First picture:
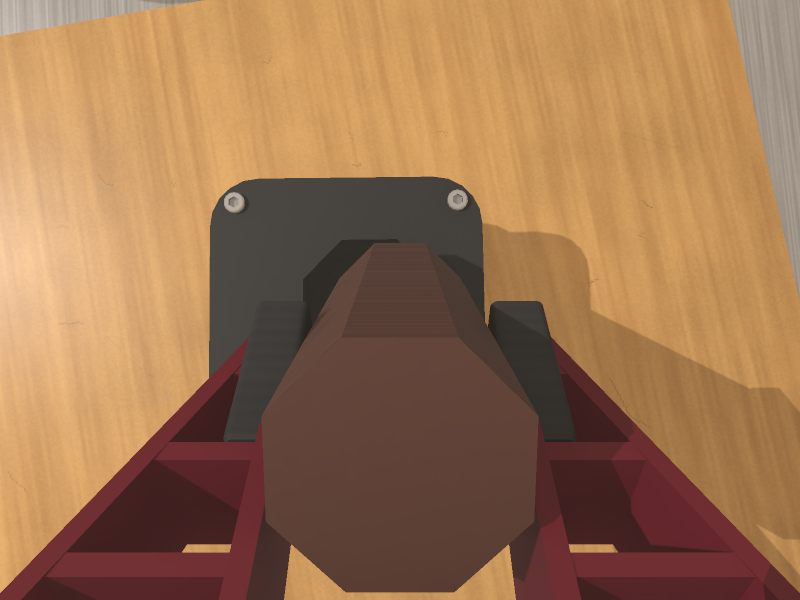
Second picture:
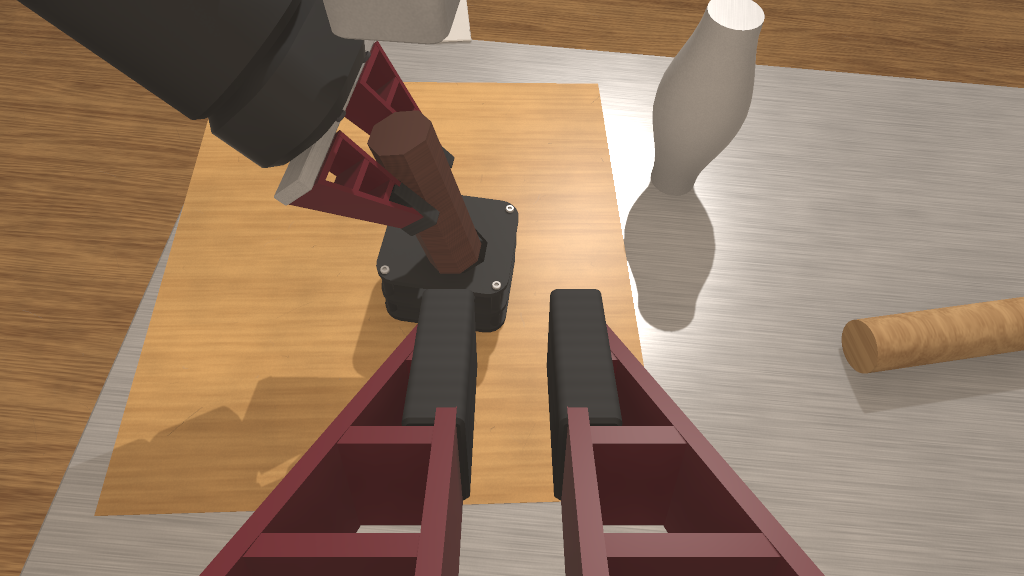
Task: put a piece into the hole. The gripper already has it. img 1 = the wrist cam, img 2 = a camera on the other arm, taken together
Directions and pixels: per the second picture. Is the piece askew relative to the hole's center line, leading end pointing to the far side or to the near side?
Near side
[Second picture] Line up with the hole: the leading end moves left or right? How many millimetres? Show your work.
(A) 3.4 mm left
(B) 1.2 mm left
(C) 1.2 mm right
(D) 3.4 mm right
Leading end at x=455, y=252, hole at x=457, y=247
Gap along the axis ≈ 4.8 mm
Pushed straight in, it lands at x=455, y=258
Its miss has a component of 2.4 px left
Scale that way ≈ 1.95 px/mm
Offset = 2.4 / 1.95 = 1.2 mm
Answer: C
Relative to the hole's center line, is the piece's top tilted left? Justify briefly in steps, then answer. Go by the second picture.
Leading end at x=455, y=252
50 mm back along its center line: x=423, y=184
If it were straight, that would be at x=452, y=187
The difference has a component of 28.8 px left
At about 2.27 px/mm, that's 28.8 / 2.27 = 12.7 mm
Its top leans asin(12.7 / 50) = 15° that way, so its leading end points right
Answer: Yes
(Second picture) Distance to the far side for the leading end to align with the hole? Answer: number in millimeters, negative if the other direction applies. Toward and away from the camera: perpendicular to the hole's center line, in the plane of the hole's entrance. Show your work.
Leading end at x=455, y=252, hole at x=457, y=247
Gap along the axis ≈ 4.8 mm
Pushed straight in, it lands at x=455, y=258
Its miss has a component of 10.1 px to the near side
Scale that way ≈ 1.6 px/mm
Offset = 10.1 / 1.6 = 6.3 mm
Answer: 6.3
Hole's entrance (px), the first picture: x=370, y=306
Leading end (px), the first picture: x=399, y=303
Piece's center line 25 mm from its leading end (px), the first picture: x=399, y=331
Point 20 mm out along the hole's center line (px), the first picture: x=367, y=298
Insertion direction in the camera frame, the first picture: [-0.02, 0.08, 1.00]
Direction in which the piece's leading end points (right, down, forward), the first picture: [0.00, -0.19, 0.98]
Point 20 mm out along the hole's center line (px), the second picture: x=456, y=224
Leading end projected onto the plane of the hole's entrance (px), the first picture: x=399, y=304
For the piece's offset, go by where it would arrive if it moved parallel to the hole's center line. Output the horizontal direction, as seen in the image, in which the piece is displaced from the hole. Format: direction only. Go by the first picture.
right
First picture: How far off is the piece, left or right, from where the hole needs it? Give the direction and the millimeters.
6.4 mm right
